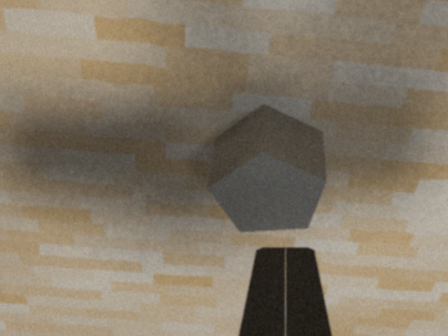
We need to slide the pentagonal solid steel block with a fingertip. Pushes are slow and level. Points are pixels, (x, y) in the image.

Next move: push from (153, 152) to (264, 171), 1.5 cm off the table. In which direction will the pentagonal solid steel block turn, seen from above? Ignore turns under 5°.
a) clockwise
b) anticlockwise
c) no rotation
c
